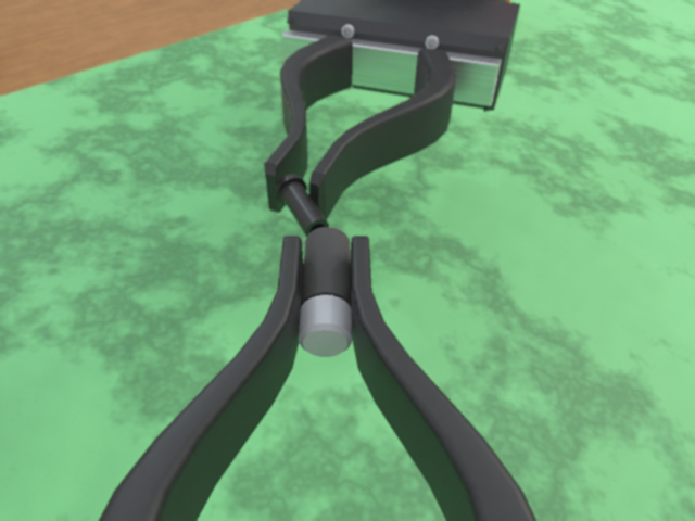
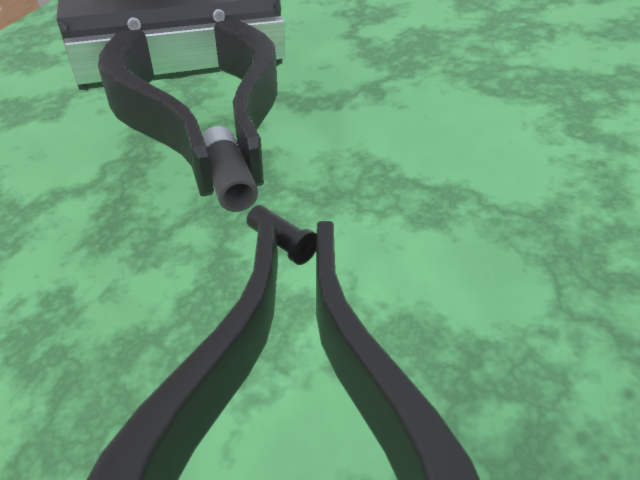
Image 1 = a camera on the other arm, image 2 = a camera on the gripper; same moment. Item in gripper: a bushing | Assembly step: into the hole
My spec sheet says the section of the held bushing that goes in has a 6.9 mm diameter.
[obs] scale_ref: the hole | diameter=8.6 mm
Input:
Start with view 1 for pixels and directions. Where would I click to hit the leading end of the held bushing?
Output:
(317, 229)

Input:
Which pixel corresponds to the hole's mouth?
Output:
(327, 243)

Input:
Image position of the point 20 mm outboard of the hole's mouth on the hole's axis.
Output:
(329, 194)

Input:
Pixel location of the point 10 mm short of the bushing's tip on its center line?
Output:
(302, 207)

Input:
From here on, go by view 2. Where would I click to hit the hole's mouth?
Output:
(238, 196)

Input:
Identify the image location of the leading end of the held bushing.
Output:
(256, 216)

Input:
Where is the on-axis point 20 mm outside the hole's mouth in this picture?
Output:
(256, 242)

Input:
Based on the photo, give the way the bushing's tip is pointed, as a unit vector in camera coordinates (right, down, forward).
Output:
[-0.71, -0.44, 0.55]

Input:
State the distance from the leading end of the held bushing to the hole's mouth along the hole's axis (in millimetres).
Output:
7.5

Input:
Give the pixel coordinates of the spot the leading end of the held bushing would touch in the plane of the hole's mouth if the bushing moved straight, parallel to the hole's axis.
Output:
(249, 200)

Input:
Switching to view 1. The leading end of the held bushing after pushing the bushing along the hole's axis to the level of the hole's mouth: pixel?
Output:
(316, 249)

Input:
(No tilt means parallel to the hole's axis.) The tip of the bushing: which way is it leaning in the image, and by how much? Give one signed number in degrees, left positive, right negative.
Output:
-26°

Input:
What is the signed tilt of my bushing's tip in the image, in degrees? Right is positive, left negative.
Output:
26°

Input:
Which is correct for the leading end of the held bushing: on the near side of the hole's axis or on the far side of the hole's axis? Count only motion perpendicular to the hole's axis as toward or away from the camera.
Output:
far side

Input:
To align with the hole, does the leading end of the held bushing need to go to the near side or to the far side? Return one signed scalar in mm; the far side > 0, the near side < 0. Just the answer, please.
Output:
-2.2

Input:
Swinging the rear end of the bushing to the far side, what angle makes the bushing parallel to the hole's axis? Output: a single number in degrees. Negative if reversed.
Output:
1

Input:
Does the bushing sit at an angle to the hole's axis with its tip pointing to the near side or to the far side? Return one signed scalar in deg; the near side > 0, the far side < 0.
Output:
-1
